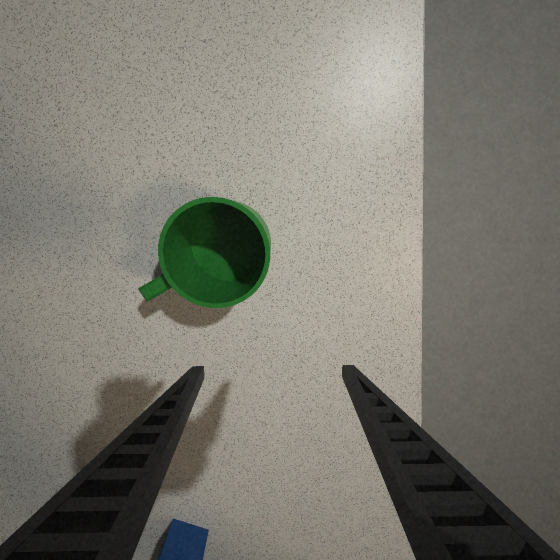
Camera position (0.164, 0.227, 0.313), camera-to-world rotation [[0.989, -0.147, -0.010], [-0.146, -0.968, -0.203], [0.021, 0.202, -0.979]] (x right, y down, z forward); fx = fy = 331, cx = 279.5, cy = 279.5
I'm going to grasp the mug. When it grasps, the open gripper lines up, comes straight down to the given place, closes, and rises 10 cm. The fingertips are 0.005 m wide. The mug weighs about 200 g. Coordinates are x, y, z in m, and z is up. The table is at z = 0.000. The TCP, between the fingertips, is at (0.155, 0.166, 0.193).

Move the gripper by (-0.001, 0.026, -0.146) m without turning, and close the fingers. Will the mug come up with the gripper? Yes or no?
Yes
